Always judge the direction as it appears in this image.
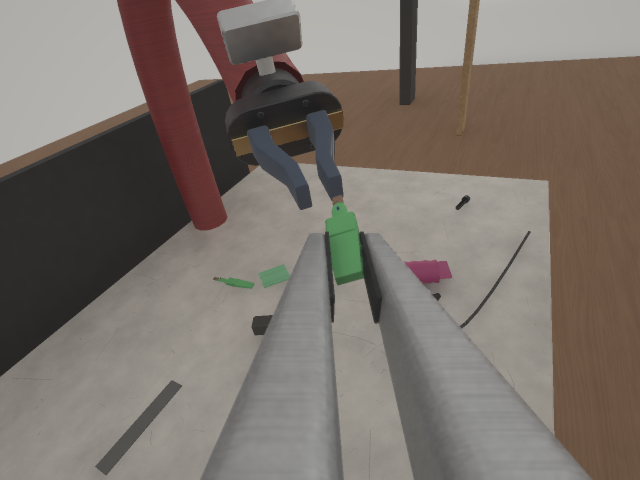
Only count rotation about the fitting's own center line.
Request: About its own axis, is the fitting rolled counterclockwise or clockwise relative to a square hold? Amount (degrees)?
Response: Counterclockwise, 20°
